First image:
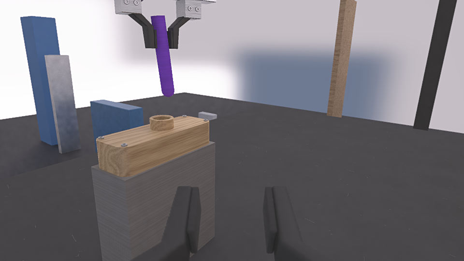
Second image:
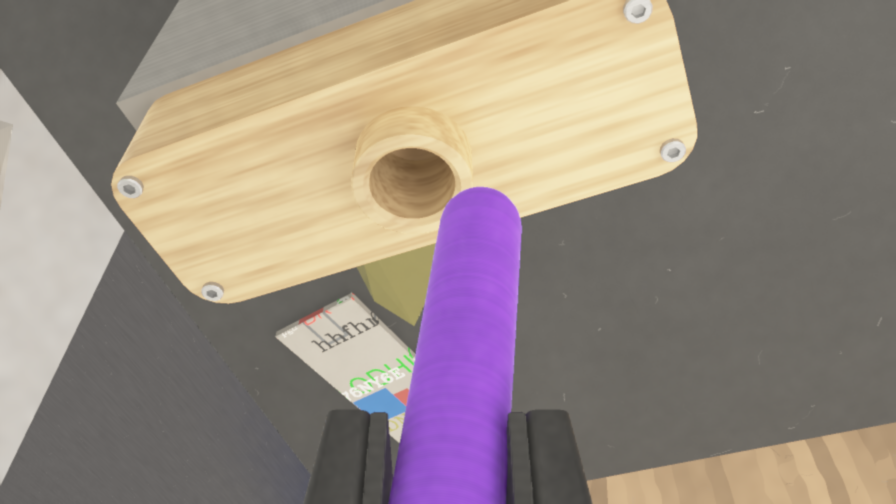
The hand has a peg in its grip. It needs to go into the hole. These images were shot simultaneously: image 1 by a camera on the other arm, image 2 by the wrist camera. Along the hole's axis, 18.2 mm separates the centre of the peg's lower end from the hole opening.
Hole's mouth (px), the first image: (161, 117)
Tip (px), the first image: (168, 96)
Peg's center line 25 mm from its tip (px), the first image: (165, 72)
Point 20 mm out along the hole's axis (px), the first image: (160, 97)
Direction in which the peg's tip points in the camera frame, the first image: [0.06, 0.94, 0.33]
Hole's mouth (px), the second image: (412, 187)
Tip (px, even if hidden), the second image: (483, 203)
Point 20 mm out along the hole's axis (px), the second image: (408, 256)
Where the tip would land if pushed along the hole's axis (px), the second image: (479, 143)
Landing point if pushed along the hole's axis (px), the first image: (169, 114)
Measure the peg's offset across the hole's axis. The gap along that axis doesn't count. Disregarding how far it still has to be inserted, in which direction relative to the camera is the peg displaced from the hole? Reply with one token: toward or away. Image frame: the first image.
away
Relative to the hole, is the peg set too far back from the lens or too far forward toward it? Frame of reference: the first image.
Too far back from the lens, 14.0 mm.
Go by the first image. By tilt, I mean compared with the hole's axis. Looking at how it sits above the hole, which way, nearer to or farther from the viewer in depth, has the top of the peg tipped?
Toward the viewer
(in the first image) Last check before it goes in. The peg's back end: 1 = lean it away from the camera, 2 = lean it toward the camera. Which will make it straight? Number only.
1
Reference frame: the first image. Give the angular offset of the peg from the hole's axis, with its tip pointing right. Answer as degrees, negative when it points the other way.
+6
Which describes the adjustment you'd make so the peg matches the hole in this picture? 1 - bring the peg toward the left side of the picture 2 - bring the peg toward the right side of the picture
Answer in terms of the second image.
1
